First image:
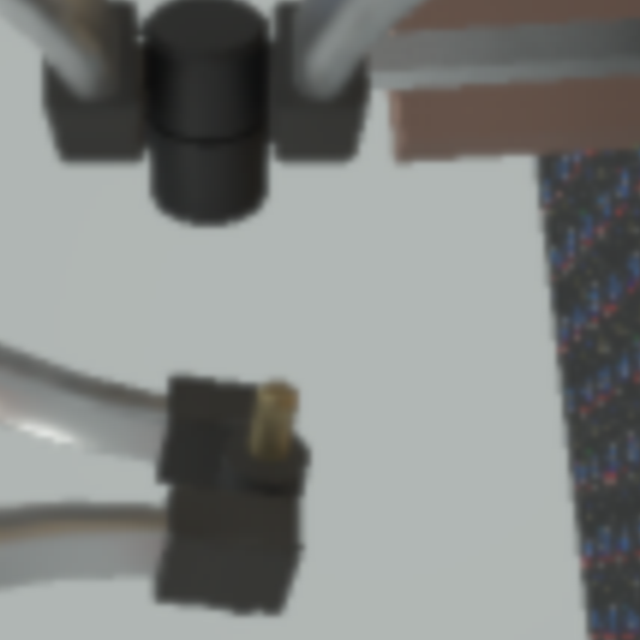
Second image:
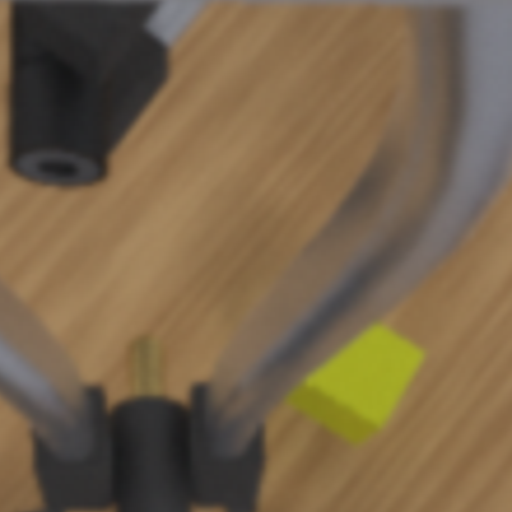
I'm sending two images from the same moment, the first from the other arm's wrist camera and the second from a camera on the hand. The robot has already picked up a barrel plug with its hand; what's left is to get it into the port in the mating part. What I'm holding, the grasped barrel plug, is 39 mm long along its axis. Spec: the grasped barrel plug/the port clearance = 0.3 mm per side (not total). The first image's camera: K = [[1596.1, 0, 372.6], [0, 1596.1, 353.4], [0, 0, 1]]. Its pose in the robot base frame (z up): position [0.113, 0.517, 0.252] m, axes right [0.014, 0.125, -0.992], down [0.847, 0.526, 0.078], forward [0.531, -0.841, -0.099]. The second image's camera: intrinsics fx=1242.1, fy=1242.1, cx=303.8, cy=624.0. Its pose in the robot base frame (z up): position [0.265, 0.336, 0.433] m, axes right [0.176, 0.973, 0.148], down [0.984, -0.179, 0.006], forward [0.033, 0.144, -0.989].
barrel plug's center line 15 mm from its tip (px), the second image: x=149, y=435
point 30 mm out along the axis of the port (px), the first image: x=213, y=367
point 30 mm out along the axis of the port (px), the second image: x=54, y=375
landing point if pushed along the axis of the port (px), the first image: x=282, y=255
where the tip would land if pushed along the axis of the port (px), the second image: x=148, y=195
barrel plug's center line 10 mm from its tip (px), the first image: x=269, y=446
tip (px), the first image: x=280, y=389
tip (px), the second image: x=145, y=339
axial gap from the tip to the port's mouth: 22.1 mm
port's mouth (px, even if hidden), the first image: x=209, y=190

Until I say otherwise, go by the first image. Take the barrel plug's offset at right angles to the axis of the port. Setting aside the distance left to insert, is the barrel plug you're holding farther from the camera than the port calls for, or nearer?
Nearer
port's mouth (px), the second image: x=58, y=168

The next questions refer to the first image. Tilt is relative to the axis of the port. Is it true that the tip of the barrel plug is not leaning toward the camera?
Yes

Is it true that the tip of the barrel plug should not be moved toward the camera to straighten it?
No
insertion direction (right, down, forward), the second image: [0.01, -1.00, 0.04]

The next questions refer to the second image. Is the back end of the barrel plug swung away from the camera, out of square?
No

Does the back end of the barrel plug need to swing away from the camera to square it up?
Yes
